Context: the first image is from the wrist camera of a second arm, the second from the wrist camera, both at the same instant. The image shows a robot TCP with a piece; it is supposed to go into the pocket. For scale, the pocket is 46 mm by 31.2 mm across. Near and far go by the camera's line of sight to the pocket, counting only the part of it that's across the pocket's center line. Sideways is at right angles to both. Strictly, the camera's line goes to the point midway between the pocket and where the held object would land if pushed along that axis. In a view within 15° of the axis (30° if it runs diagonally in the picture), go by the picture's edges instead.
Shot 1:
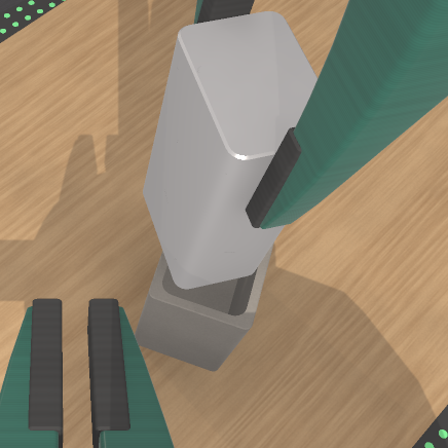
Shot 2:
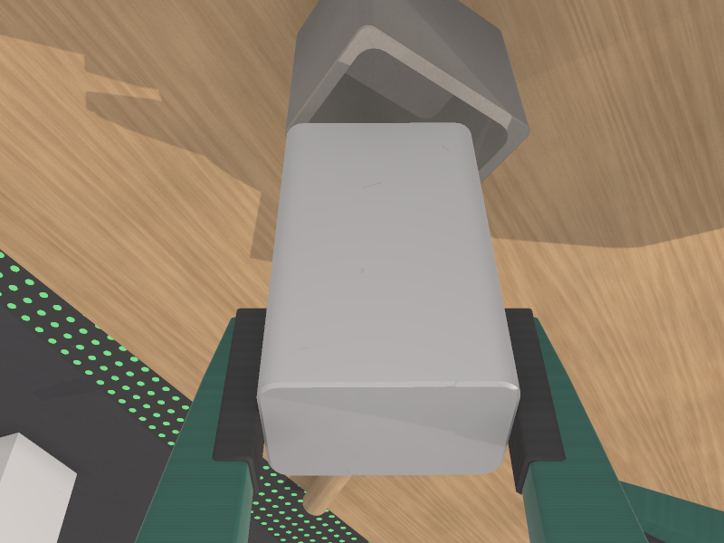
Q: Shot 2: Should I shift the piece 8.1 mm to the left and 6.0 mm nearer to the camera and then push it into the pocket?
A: Not yet. That move goes the wrong way. Turn the piece 34° clockwise, as seen from its tail end. Shift the piece 8.1 mm to the right and 6.0 mm nearer to the camera. Then guide it straight in.
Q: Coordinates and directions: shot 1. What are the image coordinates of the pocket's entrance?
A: (217, 251)
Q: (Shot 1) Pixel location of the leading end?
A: (197, 228)
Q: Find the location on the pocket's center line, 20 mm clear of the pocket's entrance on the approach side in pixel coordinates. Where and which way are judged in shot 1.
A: (230, 224)
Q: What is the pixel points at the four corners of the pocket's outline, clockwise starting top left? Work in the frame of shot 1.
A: (193, 190), (271, 214), (243, 319), (158, 290)
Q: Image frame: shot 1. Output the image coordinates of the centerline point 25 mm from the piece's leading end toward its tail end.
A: (212, 191)
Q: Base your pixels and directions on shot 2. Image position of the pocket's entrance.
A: (407, 134)
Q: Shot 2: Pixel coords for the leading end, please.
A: (378, 172)
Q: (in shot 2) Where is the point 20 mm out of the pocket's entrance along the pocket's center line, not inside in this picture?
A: (411, 182)
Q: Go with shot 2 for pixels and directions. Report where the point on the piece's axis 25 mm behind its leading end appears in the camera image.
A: (380, 238)
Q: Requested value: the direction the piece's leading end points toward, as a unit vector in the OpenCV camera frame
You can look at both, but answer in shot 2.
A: [-0.01, -0.71, 0.70]
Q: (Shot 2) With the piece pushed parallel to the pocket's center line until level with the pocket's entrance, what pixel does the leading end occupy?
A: (377, 155)
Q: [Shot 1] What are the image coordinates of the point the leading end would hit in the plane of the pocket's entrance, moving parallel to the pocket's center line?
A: (193, 237)
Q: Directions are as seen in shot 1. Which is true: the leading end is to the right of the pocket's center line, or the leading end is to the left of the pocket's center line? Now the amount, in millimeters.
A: 10.0 mm left
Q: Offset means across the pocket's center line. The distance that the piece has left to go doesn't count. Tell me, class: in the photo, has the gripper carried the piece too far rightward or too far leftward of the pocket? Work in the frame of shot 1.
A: It has carried it too far leftward.
